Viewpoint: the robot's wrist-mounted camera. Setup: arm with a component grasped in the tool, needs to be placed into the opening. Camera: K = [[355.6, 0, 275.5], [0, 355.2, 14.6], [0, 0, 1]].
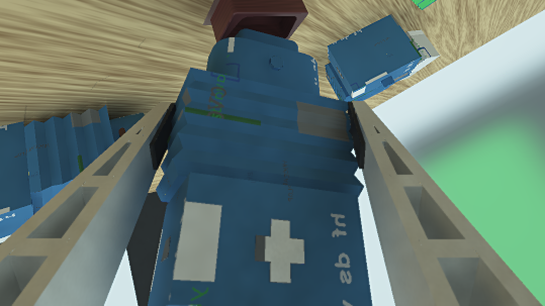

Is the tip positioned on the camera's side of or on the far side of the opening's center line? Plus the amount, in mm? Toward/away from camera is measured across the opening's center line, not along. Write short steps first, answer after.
Tip at (263, 46), opening at (263, 29)
Gap along the axis ≈ 4.9 mm
Pushed straight in, it lands at (259, 35)
Its miss has a component of 5.0 px away from the camera
Scale that way ≈ 1.25 px/mm
Offset = 5.0 / 1.25 = 4.0 mm
Final answer: far side, 4.0 mm

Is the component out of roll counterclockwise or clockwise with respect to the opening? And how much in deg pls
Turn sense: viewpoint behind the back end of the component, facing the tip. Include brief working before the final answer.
Across its tip, its midline runs from (231, 38) to (294, 53)
Matched to the opening, that would run from (231, 37) to (293, 54)
So it's rolled about 2° counterclockwise
Final answer: counterclockwise, 2°

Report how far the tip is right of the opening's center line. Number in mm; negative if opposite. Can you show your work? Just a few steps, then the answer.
Tip at (263, 46), opening at (263, 29)
Gap along the axis ≈ 4.9 mm
Pushed straight in, it lands at (259, 35)
Its miss has a component of 6.0 px left
Scale that way ≈ 2.56 px/mm
Offset = 6.0 / 2.56 = 2.3 mm
Final answer: -2.3

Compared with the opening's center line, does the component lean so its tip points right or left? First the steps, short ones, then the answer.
Tip at (263, 46)
50 mm back along its center line: (258, 182)
If it were straight, that would be at (311, 178)
The difference has a component of 49.4 px left
At about 3.29 px/mm, that's 49.4 / 3.29 = 15.0 mm
Its back end leans asin(15.0 / 50) = 17° that way, so its tip points right
Final answer: right

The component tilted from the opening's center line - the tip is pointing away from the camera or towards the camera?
away

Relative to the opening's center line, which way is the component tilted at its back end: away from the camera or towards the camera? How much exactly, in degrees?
towards, 12°
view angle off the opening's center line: 60°
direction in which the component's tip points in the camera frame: [0.01, -0.75, 0.66]
